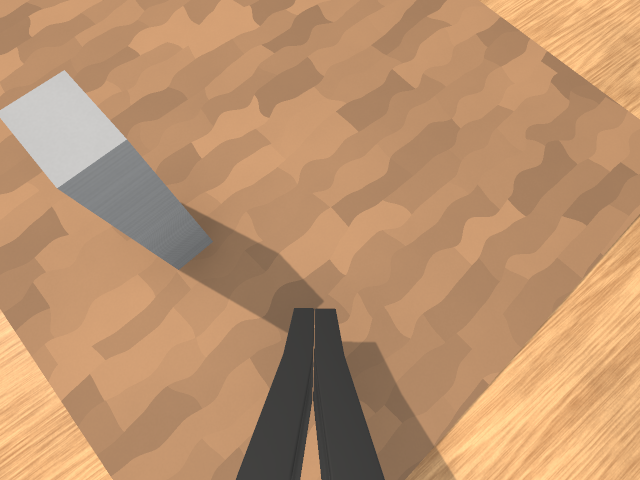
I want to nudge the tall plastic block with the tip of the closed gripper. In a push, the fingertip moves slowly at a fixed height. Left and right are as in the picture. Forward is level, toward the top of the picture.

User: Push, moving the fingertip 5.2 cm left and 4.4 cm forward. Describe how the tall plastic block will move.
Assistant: It slides, and turns counterclockwise by about 35° (seen from above).

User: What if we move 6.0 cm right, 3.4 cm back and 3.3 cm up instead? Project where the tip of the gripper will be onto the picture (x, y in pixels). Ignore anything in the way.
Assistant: (559, 463)

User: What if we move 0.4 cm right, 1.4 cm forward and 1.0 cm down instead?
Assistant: (324, 296)
